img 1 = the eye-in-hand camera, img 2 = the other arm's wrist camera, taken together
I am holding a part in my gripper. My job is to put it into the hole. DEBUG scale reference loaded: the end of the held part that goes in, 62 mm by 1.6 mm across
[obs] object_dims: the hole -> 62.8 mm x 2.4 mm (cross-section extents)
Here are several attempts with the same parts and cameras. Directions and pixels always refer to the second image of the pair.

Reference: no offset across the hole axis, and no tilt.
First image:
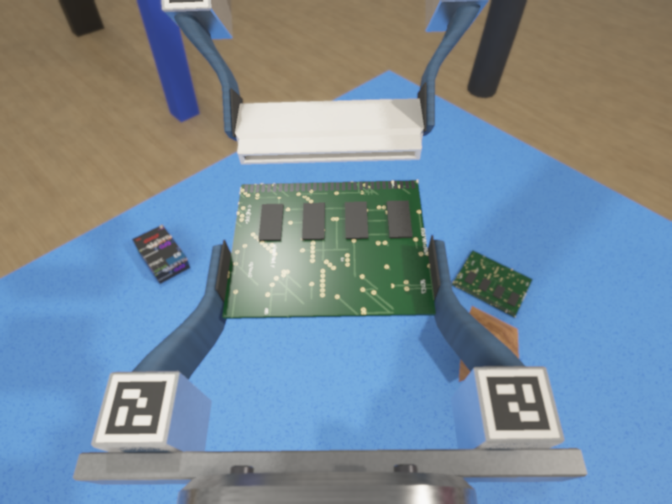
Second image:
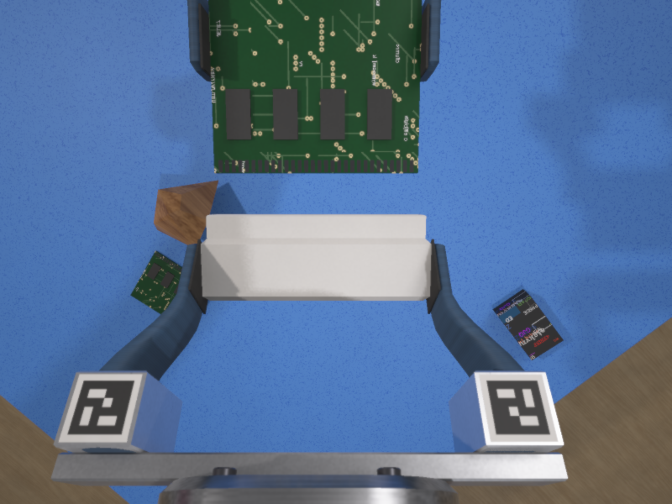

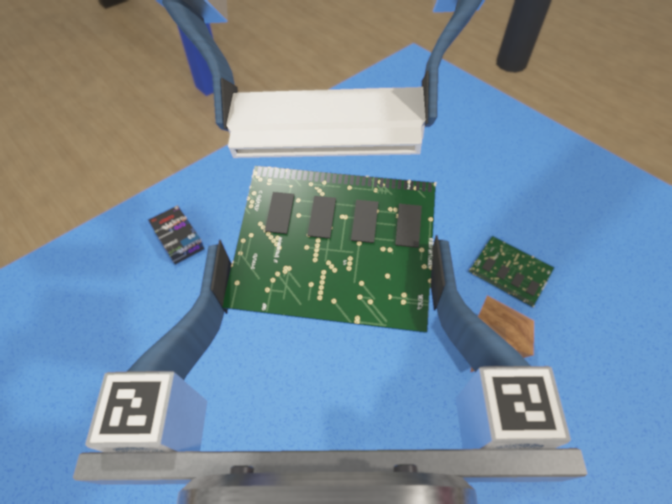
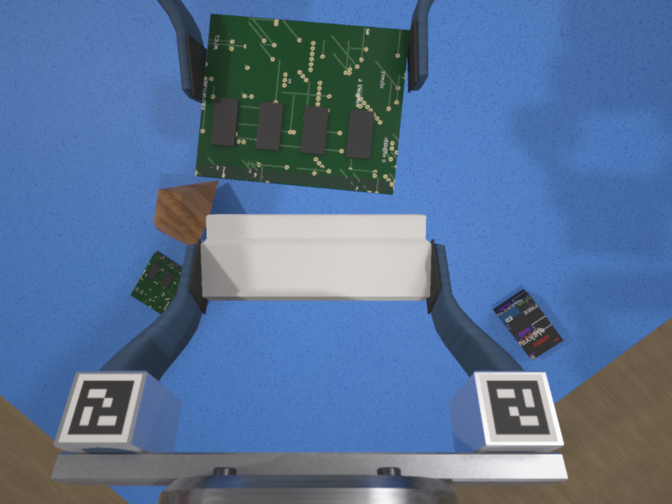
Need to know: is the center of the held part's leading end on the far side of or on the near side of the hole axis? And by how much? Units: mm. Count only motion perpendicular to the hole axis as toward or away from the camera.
Far side, 3 mm
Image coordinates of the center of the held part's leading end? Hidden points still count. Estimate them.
(293, 185)
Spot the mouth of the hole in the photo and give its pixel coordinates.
(316, 214)
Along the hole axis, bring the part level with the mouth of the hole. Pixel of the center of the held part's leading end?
(294, 214)

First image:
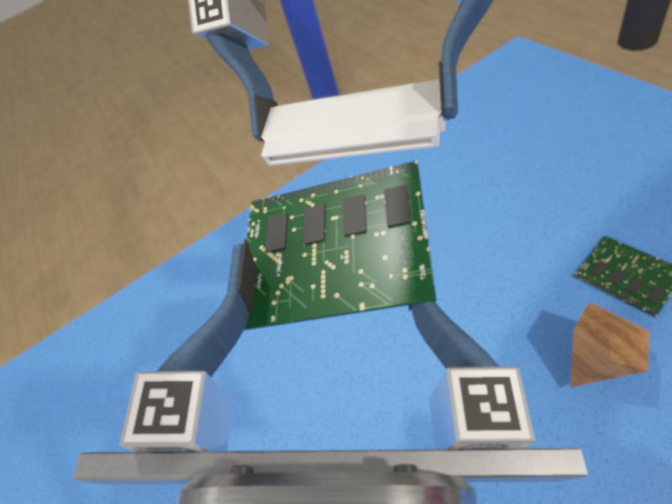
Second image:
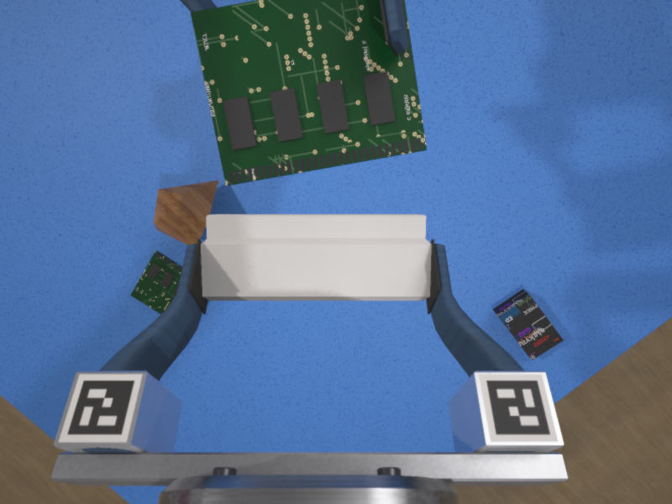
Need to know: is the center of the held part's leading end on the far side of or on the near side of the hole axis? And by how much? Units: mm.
0 mm
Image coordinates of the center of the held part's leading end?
(326, 168)
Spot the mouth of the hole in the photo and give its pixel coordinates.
(316, 214)
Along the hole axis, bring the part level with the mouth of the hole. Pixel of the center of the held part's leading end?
(326, 214)

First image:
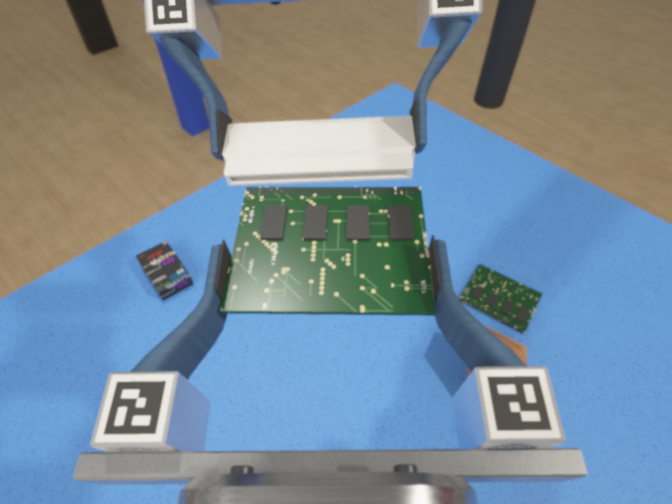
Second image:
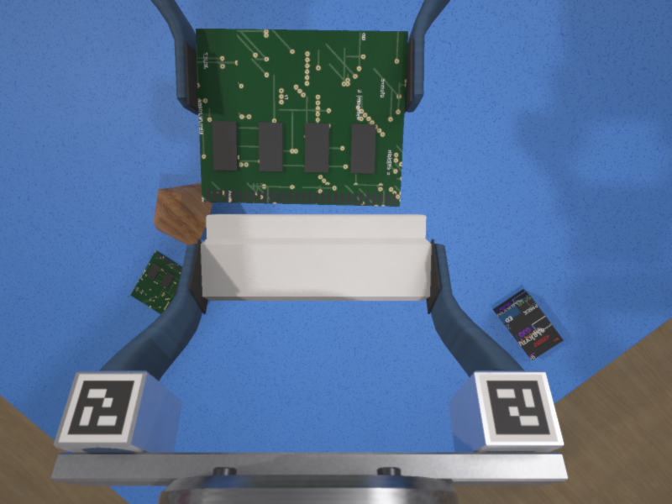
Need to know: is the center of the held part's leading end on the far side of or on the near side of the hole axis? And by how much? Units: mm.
Far side, 3 mm
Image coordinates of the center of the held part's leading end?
(300, 204)
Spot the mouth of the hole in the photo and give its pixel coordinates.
(316, 214)
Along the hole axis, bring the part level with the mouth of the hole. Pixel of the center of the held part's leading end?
(300, 214)

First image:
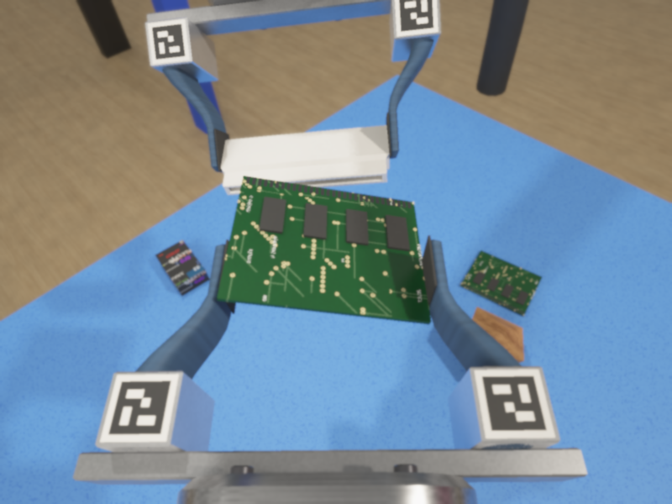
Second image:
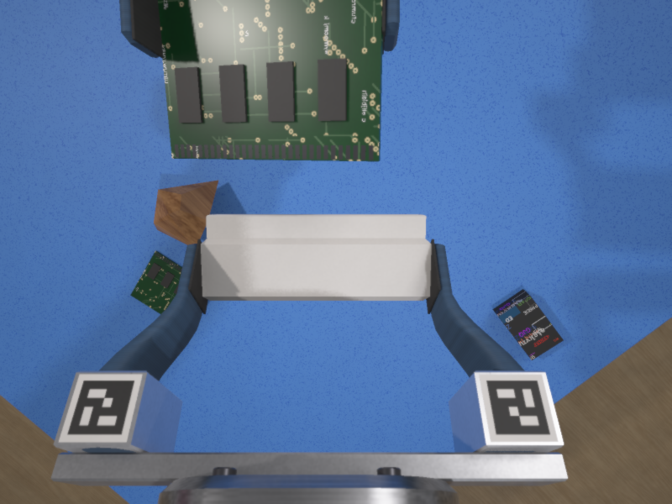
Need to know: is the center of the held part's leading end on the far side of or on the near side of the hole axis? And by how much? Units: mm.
Near side, 12 mm
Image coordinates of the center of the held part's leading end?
(268, 159)
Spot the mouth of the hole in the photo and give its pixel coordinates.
(316, 214)
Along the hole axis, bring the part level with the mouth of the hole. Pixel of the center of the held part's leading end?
(269, 216)

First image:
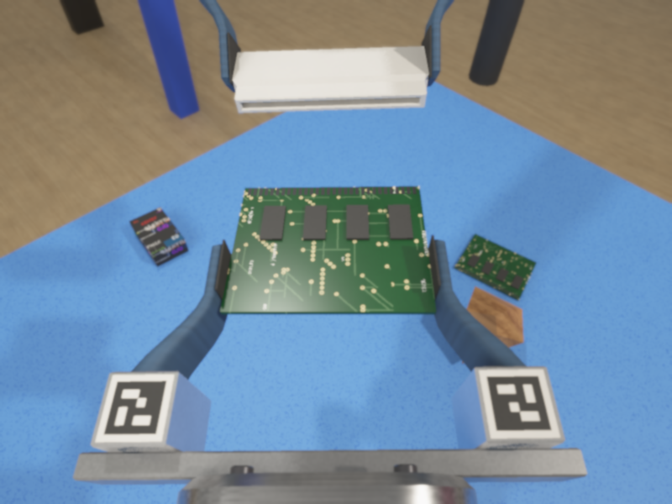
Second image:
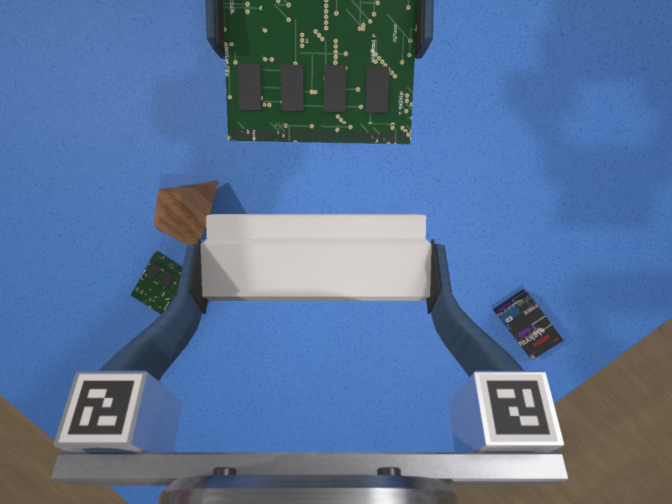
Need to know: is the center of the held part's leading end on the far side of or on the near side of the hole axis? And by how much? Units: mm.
Far side, 17 mm
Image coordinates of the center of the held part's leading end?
(319, 142)
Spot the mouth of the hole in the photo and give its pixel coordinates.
(316, 214)
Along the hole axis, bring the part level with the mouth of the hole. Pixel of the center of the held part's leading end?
(319, 212)
